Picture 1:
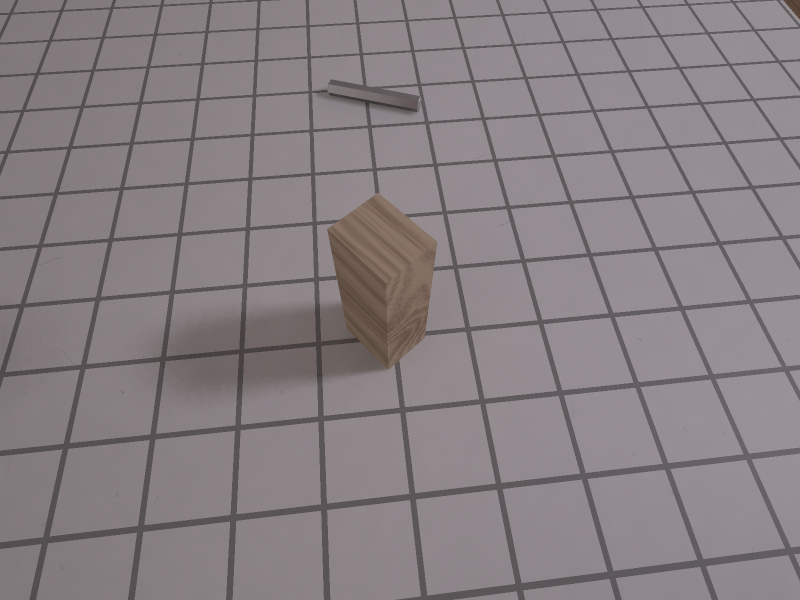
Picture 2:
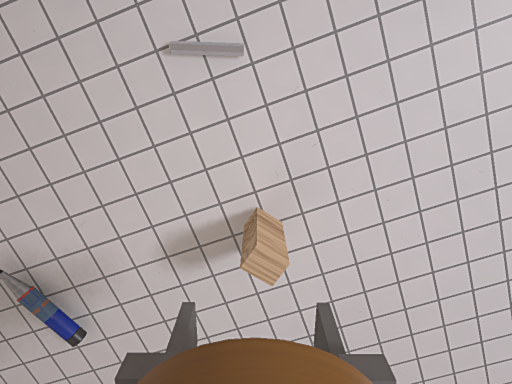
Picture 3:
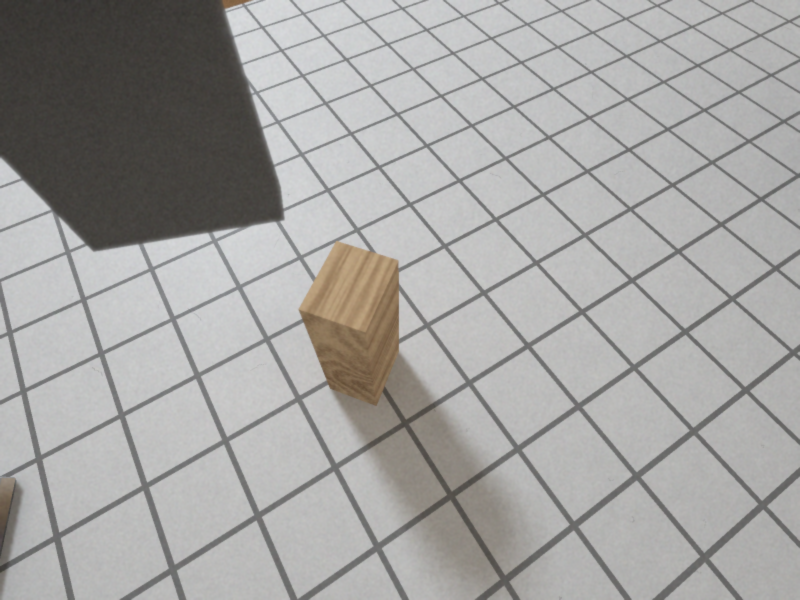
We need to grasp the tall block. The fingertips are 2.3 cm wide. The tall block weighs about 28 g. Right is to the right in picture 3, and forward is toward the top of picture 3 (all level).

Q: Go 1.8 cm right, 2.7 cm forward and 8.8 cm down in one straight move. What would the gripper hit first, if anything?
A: The tall block
